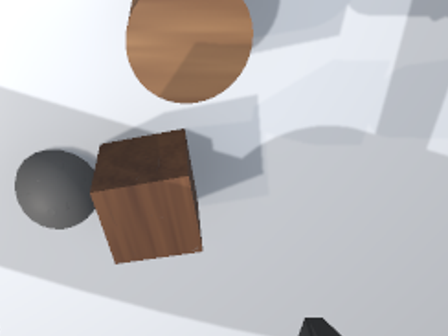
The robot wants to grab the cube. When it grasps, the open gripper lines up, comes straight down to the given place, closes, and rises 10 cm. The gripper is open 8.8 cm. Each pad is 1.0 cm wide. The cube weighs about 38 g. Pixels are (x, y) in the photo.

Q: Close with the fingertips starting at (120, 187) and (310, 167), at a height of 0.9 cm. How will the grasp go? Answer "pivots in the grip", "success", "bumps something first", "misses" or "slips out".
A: bumps something first
